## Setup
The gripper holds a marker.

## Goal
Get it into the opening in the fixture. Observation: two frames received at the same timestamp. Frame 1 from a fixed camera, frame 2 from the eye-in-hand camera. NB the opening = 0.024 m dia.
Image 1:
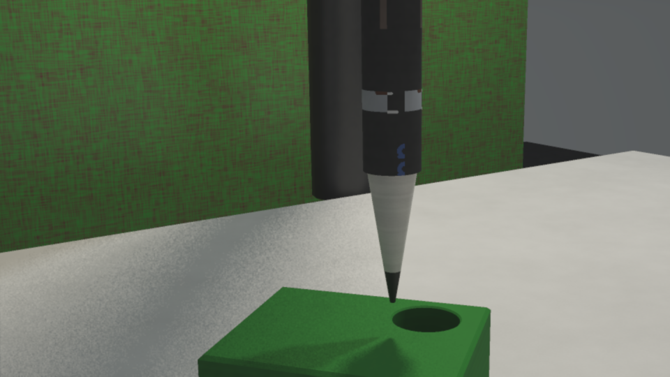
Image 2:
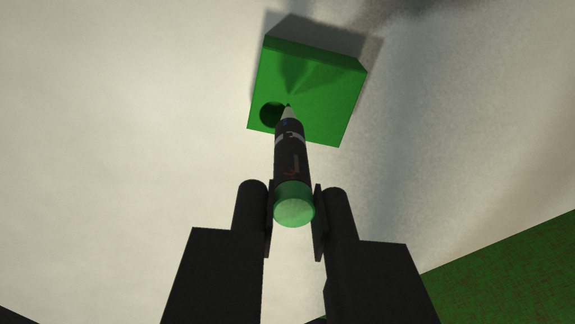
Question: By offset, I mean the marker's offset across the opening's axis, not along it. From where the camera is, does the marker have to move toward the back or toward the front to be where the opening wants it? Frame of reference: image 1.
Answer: back
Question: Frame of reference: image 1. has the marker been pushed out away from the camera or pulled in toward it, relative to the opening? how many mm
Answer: pulled in toward the camera, 14.2 mm
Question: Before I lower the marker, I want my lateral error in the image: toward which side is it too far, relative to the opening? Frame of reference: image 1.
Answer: The left.
